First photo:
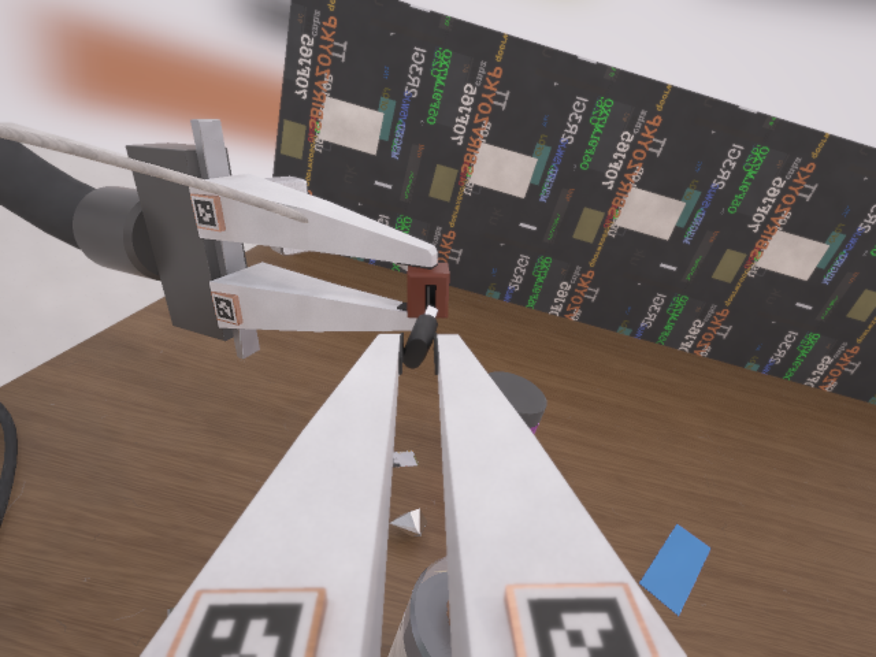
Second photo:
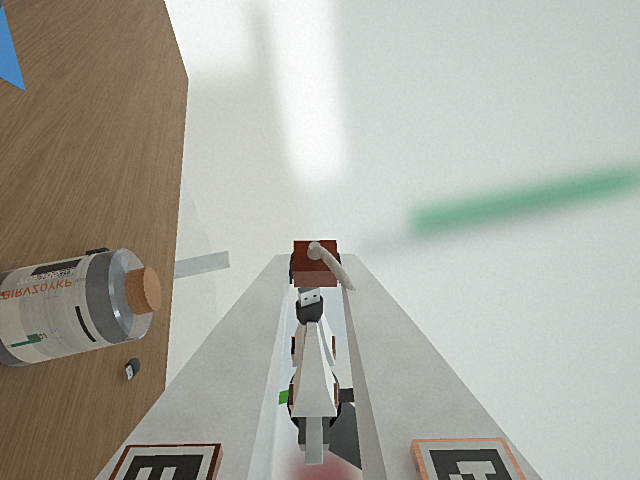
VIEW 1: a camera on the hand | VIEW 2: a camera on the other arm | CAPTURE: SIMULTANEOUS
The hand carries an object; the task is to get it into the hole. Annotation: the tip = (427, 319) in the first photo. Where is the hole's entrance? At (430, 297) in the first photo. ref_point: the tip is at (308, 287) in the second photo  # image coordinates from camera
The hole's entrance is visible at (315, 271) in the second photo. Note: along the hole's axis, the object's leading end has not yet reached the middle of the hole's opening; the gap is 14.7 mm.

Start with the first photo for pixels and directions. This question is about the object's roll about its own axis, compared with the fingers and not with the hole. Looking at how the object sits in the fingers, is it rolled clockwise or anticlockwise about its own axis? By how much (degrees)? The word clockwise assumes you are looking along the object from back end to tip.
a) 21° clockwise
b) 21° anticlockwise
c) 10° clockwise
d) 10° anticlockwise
a

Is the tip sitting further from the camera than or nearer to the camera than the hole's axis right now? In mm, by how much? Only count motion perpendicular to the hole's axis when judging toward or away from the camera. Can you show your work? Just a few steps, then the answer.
The first photo: tip at (427, 319), hole at (430, 297)
The second photo: tip at (308, 287), hole at (315, 271)
Let g be the gap along the axis, d the offset away from the first photo's camera, and s the offset to the right in the first photo
s ≈ -1.5 mm
In the first photo it looks 8.8 mm out along the axis: 0.38 g + 0.92 d + 0.01 s = 8.8
In the second photo it looks 9.1 mm out along the axis: 0.55 g - 0.05 d - 0.84 s = 9.1
Solving: g = 14.6 mm, d = 3.6 mm
So: 3.6 mm further

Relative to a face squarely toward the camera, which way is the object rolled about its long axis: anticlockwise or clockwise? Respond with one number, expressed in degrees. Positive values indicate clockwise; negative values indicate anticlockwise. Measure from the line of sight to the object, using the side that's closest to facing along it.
3

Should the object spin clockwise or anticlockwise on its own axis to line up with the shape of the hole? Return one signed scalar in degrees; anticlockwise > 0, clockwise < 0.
21

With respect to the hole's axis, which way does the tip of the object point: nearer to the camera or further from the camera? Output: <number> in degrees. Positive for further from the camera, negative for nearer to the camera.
1
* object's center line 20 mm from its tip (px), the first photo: (419, 341)
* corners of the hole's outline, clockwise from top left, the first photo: (425, 284), (436, 284), (435, 310), (424, 310)
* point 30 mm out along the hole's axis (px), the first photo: (431, 327)
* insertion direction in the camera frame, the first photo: [-0.03, -0.45, 0.89]
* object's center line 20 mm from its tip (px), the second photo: (309, 309)
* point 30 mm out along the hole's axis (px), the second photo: (315, 298)
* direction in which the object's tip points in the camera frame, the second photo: [0.00, -0.75, -0.66]
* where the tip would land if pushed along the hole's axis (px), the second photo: (308, 273)
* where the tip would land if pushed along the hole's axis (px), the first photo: (427, 305)

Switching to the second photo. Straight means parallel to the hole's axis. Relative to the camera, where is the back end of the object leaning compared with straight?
Toward the camera

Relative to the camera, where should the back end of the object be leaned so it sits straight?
Away from the camera
